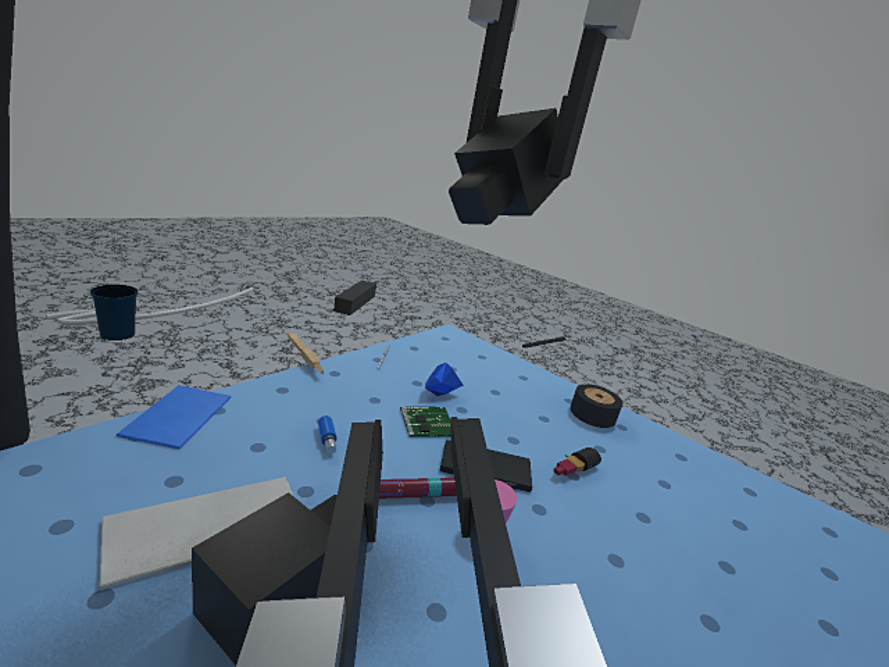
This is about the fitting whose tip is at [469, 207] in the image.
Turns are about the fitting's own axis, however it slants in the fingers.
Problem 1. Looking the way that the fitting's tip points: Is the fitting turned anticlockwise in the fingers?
No
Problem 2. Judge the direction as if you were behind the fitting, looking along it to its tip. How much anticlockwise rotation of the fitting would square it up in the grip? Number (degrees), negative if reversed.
14.6
